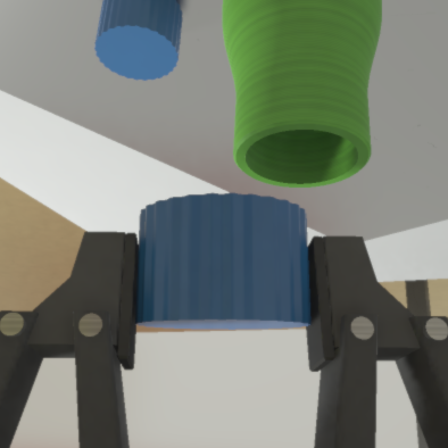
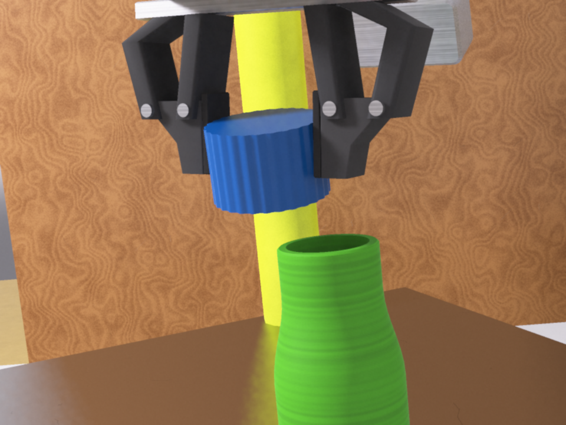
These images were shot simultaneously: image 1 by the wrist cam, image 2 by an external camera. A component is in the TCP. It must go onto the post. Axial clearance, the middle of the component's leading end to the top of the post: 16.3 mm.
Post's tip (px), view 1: (300, 159)
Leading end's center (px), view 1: (222, 216)
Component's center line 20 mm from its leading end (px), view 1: (222, 303)
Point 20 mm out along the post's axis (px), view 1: (301, 235)
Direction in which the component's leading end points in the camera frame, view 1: [0.01, -0.97, 0.25]
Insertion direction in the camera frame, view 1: [0.06, -0.92, 0.39]
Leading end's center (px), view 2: (272, 195)
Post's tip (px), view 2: (327, 243)
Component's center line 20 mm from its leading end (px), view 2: (265, 135)
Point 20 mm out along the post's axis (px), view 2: (321, 181)
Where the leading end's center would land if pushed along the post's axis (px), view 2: (277, 243)
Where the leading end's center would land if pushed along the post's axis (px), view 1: (226, 155)
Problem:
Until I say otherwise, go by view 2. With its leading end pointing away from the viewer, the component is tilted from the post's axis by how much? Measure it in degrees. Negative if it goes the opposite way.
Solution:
9.1
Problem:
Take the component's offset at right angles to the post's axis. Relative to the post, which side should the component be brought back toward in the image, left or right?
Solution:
Right
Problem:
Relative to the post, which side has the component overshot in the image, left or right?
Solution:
Left
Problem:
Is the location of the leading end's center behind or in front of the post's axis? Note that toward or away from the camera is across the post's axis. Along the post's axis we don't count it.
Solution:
Behind
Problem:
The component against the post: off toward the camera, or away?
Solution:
away
